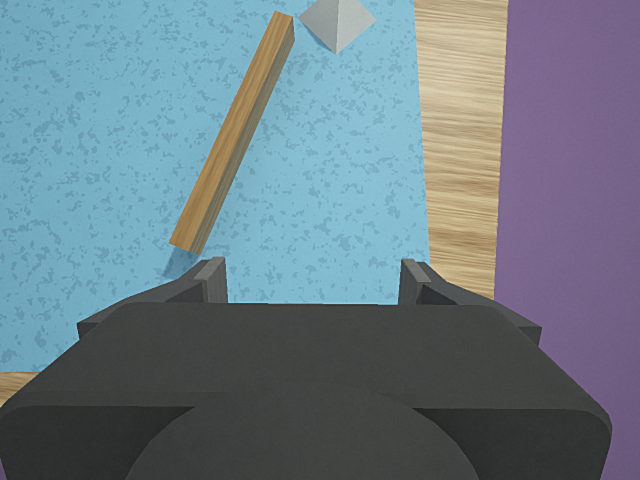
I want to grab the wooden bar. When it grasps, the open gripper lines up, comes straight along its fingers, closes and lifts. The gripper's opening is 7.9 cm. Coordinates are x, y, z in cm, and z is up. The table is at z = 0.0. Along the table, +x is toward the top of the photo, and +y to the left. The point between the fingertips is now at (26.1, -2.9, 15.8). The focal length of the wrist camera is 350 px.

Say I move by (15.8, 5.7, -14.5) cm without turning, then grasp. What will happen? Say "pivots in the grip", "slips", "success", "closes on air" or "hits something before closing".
success
